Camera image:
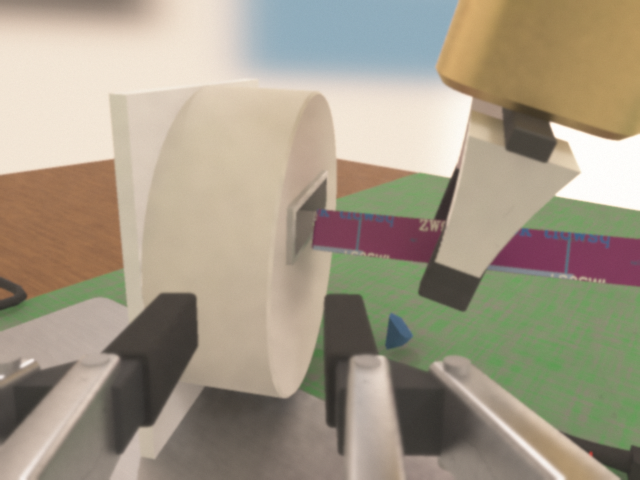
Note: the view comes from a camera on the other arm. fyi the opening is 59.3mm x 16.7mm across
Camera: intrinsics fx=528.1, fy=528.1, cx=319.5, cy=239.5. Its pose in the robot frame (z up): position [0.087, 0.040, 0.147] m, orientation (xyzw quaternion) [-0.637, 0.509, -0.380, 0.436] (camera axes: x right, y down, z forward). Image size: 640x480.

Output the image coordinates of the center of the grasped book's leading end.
(331, 234)
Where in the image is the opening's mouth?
(312, 212)
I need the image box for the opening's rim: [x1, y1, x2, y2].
[294, 176, 327, 257]
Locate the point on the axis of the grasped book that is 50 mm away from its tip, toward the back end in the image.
(459, 247)
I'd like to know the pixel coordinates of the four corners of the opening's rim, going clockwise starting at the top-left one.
(327, 176), (325, 212), (294, 257), (295, 212)
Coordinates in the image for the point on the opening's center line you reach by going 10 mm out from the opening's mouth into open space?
(337, 214)
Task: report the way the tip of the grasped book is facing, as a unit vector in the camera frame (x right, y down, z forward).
[-0.96, -0.10, 0.25]
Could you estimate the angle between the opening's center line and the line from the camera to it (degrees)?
79.2°
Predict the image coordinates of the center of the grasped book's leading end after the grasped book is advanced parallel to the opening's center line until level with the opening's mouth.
(311, 232)
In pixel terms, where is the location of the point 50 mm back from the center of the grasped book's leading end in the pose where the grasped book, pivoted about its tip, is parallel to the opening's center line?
(458, 247)
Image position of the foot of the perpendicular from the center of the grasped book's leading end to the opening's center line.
(332, 214)
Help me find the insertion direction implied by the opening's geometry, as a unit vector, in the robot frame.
[0.00, 1.00, 0.00]
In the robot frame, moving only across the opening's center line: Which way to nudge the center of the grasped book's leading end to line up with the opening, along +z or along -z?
+z
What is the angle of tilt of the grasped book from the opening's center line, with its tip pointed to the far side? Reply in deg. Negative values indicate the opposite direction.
5.0
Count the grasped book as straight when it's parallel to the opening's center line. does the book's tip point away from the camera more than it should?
yes
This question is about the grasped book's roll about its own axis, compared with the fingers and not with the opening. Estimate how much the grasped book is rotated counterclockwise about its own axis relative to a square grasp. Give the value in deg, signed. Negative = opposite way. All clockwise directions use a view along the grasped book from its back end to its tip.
-29.7
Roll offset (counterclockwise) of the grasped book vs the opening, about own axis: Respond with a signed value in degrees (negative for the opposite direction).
-21.1
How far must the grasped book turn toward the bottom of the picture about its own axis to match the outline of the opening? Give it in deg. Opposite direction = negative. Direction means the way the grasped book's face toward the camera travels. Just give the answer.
21.1
